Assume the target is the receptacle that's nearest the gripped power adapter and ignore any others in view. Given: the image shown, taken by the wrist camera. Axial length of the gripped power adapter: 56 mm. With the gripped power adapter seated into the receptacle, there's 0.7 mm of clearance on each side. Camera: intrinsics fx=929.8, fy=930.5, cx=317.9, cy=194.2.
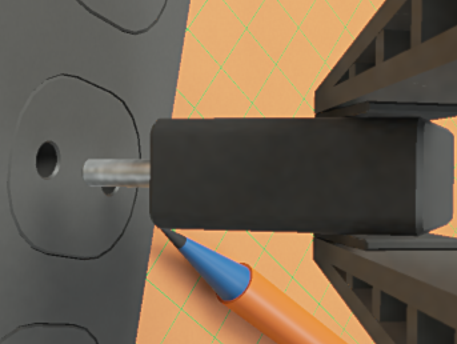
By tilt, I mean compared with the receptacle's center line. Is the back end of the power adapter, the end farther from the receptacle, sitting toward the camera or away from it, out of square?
Away from it

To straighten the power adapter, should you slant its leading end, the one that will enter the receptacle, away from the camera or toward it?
away

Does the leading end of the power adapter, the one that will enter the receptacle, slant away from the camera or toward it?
toward

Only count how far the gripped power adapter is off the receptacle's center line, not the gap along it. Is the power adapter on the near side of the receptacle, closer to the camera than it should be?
Yes

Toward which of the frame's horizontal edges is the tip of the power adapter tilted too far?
Toward the bottom edge

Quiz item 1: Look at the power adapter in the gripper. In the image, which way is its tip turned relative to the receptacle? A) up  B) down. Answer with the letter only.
B

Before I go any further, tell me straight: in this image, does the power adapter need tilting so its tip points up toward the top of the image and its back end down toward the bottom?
Yes

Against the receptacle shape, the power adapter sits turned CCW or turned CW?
CCW
